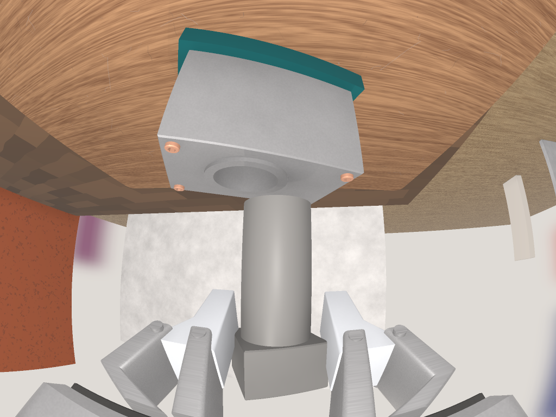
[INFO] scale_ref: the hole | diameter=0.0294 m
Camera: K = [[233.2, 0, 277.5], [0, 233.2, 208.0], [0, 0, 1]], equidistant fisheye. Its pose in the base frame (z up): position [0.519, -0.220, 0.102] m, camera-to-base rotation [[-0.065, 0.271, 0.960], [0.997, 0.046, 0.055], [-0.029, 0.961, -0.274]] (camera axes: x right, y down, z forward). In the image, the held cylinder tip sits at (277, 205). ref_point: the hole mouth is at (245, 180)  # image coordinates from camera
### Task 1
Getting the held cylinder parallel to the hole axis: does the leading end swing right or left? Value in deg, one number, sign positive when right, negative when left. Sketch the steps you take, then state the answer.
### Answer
Leading end at (277, 205)
50 mm back along its center line: (275, 322)
If it were straight, that would be at (273, 323)
The difference has a component of 2.3 px right
At about 2.43 px/mm, that's 2.3 / 2.43 = 0.9 mm
Its tail end leans asin(0.9 / 50) = 1° that way, so its leading end points left
So: 1

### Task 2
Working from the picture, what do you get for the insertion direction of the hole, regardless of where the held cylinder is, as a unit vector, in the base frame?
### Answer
[0.00, 0.00, -1.00]

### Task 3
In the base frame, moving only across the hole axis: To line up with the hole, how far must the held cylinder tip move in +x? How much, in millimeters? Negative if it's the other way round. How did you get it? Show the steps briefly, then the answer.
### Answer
Move right ≈ -14.7 mm, along [0.02, 1.00, 0.00]
Move away from the camera ≈ 0.9 mm, along [1.00, -0.02, 0.00]
x: -14.7 × 0.02 + 0.9 × 1.0 = 0.6 mm
So: 0.6

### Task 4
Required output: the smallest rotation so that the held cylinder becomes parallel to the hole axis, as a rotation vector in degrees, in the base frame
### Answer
[1, -1, 0]

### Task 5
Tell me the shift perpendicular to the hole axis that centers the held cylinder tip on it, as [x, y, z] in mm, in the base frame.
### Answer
[0.6, -14.7, 0.0]

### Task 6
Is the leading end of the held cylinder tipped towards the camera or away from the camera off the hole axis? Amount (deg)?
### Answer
towards, 1°

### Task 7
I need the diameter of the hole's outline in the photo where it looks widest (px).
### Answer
65 px

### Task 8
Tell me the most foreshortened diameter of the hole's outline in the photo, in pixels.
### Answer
25 px

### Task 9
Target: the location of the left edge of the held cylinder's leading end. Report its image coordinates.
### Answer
(244, 204)

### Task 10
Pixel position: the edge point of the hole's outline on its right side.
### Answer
(277, 182)

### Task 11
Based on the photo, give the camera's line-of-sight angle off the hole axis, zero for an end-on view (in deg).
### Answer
68°

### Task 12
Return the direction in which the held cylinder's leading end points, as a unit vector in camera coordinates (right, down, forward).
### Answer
[0.01, -0.97, 0.25]

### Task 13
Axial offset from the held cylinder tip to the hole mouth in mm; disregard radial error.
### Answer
11.1 mm

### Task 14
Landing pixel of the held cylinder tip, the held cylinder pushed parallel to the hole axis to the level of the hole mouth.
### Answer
(278, 181)
